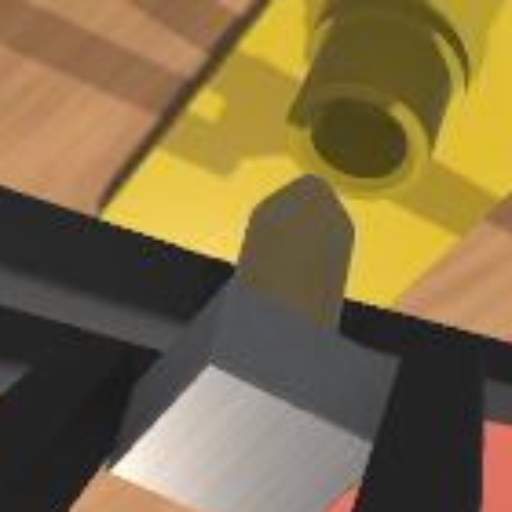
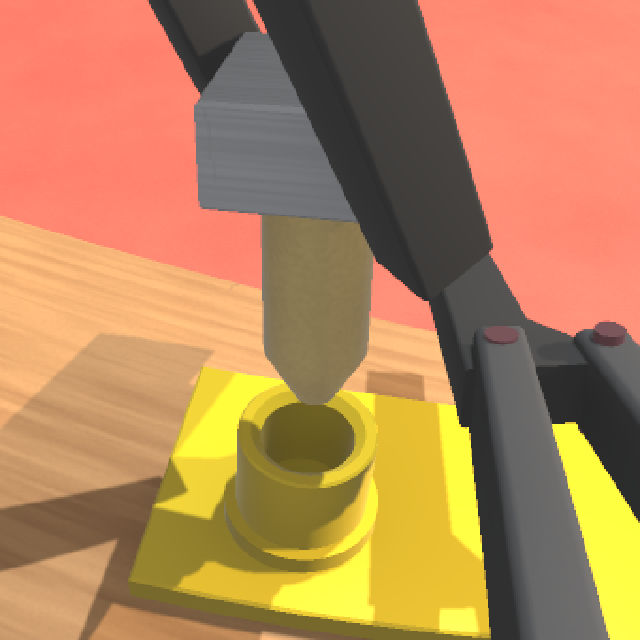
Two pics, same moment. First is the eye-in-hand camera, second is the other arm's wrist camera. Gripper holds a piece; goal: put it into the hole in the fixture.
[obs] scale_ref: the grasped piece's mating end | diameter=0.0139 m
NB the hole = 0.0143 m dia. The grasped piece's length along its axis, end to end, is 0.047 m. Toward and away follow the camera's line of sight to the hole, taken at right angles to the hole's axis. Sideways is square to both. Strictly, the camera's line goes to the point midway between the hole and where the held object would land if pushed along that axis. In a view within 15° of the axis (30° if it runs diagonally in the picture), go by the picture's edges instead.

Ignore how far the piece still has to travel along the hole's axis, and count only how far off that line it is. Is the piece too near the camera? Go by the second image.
Yes

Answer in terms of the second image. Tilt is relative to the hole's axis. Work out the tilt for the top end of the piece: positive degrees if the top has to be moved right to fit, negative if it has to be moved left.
+4°

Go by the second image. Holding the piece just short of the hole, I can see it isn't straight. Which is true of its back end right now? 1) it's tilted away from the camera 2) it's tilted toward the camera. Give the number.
1

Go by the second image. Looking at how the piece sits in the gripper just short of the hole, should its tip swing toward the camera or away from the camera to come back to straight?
Its tip should swing 6° away from the camera.
